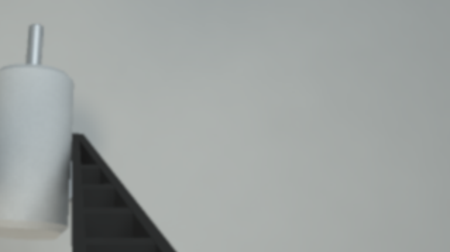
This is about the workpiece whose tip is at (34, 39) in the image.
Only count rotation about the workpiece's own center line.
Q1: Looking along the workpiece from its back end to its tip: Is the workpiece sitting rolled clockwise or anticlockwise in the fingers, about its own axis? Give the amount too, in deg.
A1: 6 degrees clockwise

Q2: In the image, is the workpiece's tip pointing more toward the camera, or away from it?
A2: away
